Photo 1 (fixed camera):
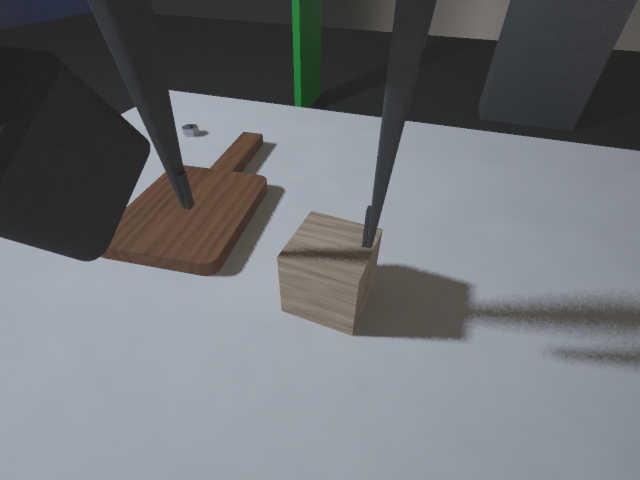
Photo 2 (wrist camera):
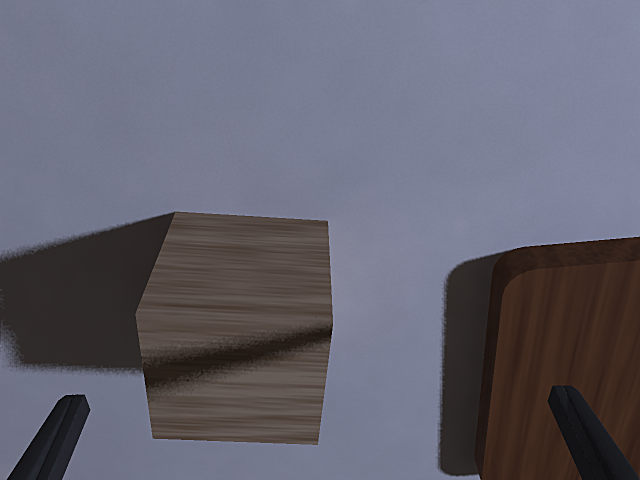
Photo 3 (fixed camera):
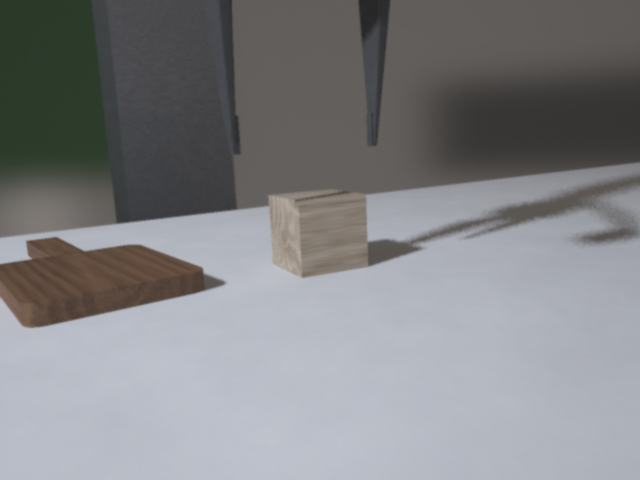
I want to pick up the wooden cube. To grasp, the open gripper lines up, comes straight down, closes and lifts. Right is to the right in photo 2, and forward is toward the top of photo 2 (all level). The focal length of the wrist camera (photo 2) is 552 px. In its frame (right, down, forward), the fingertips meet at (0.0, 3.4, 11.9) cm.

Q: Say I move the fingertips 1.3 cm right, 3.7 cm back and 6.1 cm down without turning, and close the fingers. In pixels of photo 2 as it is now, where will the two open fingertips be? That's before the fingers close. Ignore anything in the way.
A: (209, 331) and (497, 325)

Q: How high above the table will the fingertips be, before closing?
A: 2.7 cm

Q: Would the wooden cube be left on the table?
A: Yes.

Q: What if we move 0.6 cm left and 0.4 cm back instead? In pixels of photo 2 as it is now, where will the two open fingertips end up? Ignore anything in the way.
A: (63, 413) and (516, 405)

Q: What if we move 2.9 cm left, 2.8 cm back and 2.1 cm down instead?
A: (29, 409) and (392, 402)

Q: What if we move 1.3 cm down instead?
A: (107, 355) and (528, 347)
